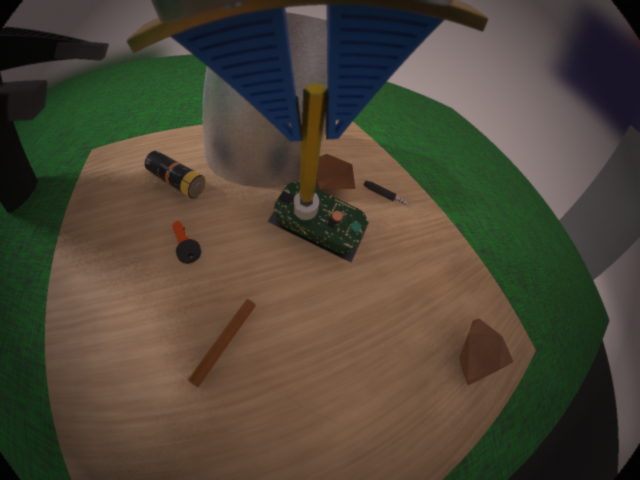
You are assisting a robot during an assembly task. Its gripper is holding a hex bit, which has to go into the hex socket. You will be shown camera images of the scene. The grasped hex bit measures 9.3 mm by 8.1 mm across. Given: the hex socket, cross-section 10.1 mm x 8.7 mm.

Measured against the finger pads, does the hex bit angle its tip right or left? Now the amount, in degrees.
6.2° left
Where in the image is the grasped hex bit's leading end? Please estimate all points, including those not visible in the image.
[306, 196]
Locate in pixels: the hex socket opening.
[306, 200]
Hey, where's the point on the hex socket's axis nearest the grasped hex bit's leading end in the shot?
[306, 196]
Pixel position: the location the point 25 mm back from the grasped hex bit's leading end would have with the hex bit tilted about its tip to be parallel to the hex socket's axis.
[308, 174]
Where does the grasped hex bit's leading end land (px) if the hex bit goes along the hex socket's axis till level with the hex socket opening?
[306, 200]
